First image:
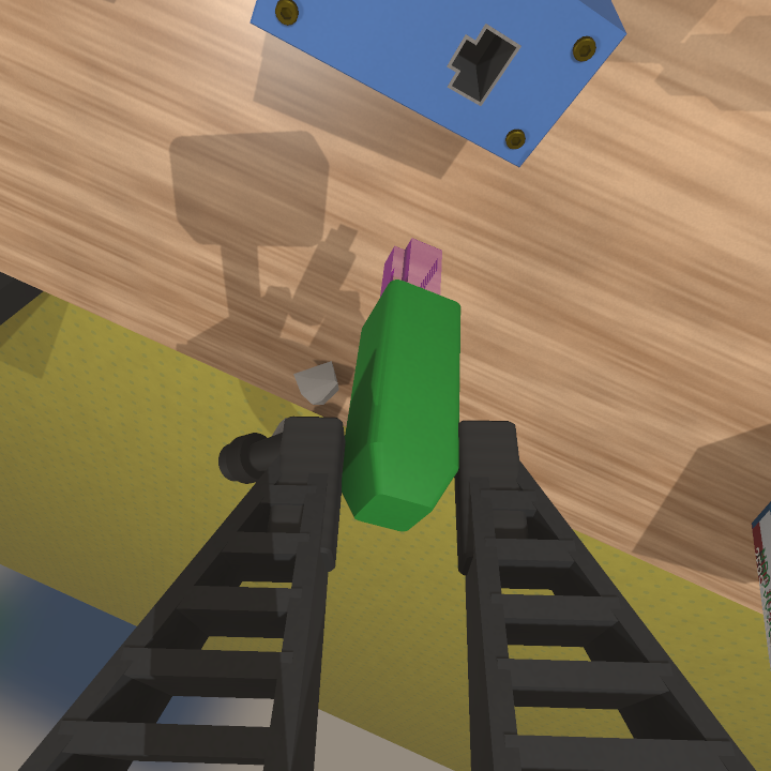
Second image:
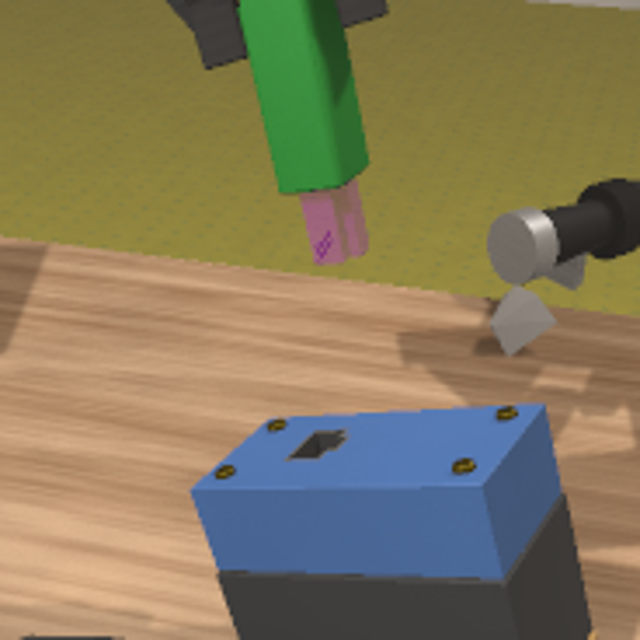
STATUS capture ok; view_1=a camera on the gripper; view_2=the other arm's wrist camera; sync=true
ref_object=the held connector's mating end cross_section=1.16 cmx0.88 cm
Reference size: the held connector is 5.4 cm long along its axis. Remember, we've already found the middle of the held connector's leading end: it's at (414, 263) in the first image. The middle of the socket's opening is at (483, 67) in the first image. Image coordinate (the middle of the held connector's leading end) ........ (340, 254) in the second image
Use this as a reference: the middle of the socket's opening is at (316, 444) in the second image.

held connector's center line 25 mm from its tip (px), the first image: (406, 358)
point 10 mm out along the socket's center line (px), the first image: (486, 93)
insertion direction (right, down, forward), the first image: [0.03, -0.81, 0.58]
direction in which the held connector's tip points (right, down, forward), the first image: [0.08, -0.79, 0.60]
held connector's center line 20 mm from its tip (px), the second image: (320, 154)
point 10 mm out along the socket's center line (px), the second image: (302, 398)
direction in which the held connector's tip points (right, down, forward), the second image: [0.22, 0.84, 0.49]
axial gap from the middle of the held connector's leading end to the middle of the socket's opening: 28.7 mm
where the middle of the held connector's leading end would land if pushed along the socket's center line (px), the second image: (375, 385)
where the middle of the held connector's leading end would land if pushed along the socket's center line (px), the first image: (414, 178)
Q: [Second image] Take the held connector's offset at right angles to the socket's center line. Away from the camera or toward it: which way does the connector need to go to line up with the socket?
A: toward
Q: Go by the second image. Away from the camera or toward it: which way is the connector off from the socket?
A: away
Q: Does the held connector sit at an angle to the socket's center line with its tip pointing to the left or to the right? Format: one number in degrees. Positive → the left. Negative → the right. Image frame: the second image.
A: 3
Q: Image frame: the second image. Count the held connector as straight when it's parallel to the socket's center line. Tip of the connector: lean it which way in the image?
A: Right
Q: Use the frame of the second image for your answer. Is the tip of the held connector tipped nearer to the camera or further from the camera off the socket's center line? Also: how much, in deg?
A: further, 2°
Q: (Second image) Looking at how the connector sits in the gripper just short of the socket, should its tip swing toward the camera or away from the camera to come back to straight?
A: Its tip should swing 2° toward the camera.
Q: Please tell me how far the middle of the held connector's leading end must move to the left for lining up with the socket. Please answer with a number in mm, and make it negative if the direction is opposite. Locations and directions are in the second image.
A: 14.9
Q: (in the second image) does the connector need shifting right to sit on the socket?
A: no
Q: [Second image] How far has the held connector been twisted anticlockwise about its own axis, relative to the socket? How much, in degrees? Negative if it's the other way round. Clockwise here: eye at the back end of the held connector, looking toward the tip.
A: 4
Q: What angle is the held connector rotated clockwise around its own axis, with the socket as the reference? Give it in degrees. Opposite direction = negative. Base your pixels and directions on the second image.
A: -4
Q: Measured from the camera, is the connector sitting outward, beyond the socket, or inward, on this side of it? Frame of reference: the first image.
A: Outward
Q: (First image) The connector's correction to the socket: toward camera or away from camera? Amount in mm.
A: Toward camera, 23.1 mm.
